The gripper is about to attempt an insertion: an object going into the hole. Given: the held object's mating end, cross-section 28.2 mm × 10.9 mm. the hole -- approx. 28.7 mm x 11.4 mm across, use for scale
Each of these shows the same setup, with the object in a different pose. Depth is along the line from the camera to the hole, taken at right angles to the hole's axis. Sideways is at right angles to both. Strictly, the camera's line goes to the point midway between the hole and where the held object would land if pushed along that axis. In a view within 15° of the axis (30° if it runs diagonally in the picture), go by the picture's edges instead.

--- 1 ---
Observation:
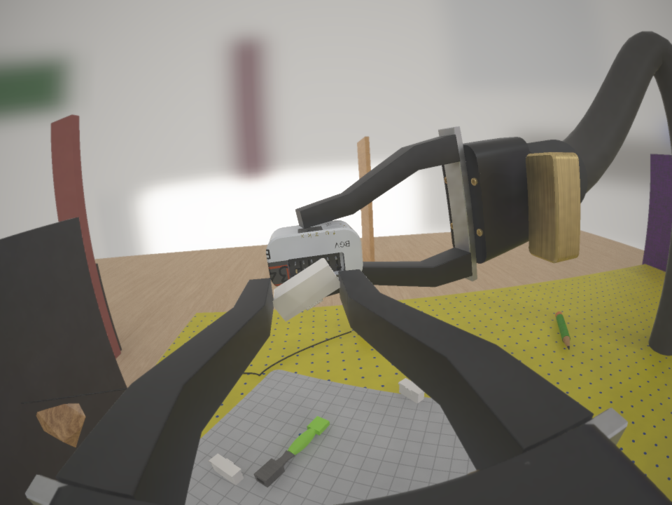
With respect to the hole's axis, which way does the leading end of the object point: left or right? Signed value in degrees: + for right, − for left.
-1
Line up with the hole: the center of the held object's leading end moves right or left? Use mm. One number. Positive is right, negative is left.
7.1
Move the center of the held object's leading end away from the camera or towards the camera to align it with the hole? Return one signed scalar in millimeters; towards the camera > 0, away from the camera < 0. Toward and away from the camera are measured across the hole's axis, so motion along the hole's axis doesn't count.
2.8
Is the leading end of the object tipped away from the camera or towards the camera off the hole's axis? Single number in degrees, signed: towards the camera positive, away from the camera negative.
1
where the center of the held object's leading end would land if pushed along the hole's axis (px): (303, 274)

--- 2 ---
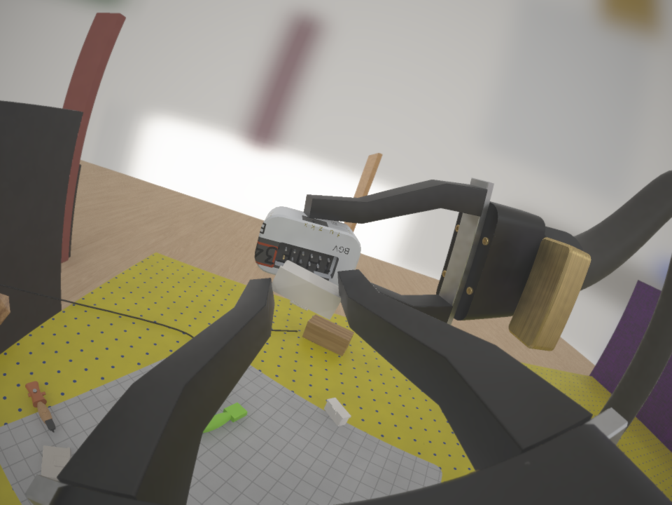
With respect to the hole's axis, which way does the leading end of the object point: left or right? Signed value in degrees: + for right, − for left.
8
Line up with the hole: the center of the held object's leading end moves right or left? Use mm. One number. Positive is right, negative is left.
-0.2
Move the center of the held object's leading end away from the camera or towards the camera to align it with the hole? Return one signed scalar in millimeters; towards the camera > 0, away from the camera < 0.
10.1
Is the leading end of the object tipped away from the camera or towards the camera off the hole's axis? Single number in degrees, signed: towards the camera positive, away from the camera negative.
-3
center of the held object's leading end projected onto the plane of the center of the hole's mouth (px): (308, 281)

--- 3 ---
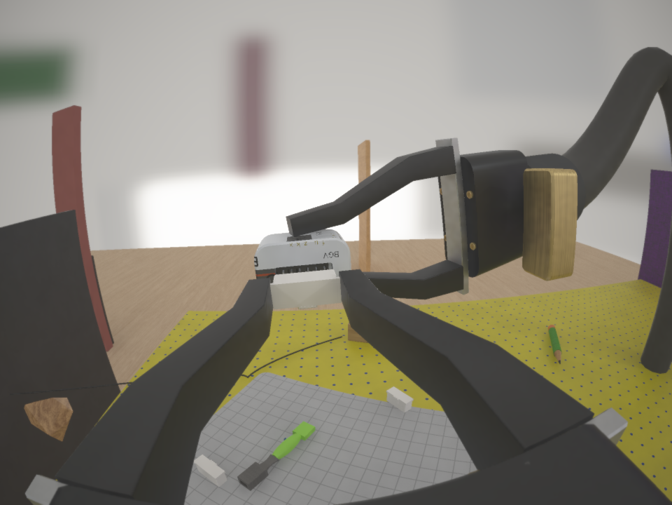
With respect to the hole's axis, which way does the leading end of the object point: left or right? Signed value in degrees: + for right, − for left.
0
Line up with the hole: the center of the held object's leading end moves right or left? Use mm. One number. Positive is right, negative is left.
0.0
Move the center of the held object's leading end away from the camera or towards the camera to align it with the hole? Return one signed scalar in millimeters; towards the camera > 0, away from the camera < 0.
0.0
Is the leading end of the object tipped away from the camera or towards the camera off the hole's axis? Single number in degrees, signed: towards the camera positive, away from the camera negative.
0
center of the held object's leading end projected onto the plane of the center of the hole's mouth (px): (304, 276)

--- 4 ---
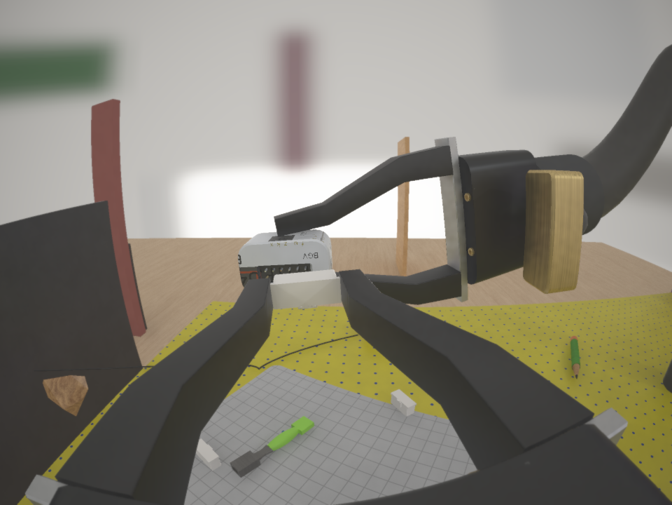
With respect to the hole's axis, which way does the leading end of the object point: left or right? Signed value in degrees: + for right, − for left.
-7
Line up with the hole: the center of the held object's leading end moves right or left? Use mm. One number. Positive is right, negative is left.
-10.6
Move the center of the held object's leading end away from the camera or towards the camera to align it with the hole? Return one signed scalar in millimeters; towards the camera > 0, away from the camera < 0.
-5.2
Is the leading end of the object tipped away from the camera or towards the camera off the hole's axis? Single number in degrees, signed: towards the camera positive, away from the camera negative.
-4
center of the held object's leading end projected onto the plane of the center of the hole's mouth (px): (307, 273)

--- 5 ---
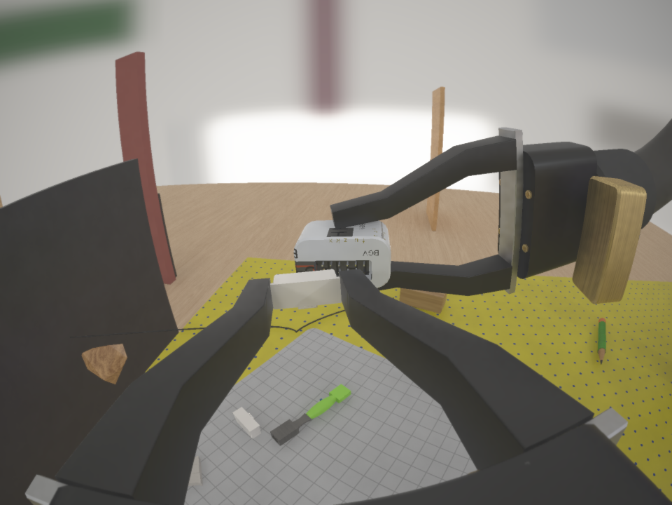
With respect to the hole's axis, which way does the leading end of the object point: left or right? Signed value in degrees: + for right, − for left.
-10
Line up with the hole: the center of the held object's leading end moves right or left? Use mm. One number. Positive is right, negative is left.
16.1
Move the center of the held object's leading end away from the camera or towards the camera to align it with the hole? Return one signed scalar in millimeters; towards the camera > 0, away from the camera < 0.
4.1
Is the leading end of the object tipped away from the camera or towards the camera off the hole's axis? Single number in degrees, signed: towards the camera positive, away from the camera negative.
-14
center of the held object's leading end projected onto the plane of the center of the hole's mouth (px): (310, 269)

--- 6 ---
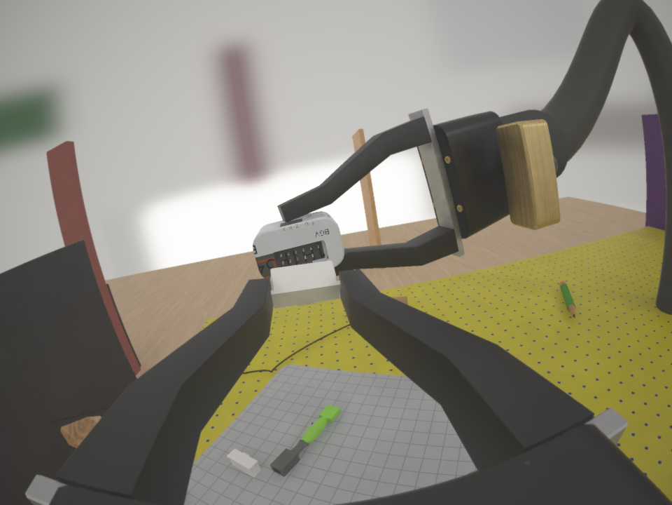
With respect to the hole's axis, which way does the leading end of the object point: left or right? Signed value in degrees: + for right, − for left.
-5
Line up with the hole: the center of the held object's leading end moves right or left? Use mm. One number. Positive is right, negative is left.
0.0
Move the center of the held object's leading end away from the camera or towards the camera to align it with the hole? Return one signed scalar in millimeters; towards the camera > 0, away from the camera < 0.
0.0
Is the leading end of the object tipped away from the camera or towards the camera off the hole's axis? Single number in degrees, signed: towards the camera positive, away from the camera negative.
34
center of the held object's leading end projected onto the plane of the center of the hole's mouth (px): (300, 256)

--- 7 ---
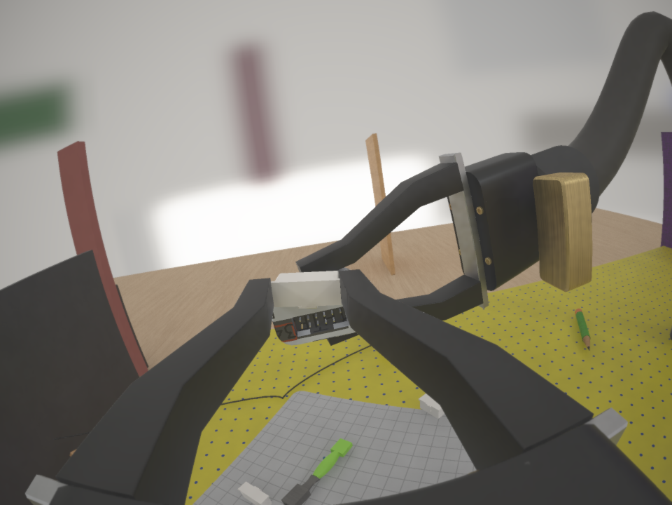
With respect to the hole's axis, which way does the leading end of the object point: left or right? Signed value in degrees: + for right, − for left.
7
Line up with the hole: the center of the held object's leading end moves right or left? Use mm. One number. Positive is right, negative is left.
4.3
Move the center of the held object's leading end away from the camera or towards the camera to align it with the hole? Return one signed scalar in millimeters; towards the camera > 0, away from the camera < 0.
-22.6
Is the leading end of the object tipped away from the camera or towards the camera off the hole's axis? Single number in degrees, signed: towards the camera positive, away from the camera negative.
-1
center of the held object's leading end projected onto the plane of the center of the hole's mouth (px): (309, 280)

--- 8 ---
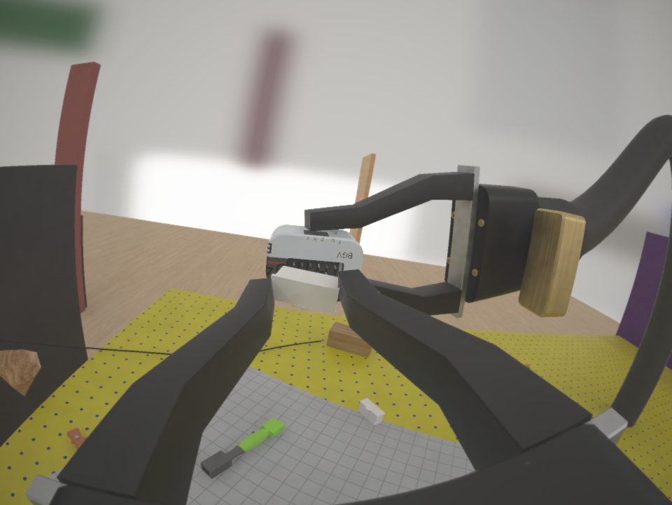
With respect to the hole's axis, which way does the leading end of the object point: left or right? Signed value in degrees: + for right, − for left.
16
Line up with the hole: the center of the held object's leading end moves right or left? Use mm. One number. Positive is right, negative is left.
3.1
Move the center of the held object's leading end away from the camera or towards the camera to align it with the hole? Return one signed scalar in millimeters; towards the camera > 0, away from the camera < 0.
1.3
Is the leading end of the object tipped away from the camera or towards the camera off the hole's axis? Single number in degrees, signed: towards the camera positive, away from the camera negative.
1
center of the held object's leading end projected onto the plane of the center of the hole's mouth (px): (309, 274)
